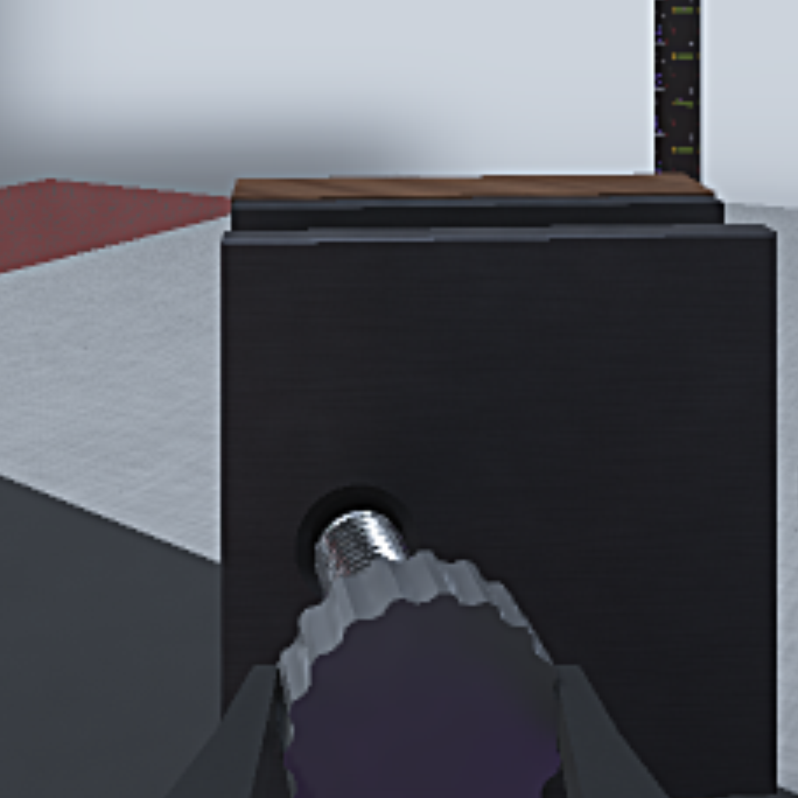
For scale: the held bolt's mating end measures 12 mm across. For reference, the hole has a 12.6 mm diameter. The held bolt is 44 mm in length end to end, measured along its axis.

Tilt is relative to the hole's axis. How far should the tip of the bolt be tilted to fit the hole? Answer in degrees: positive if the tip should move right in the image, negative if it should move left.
+7.0°
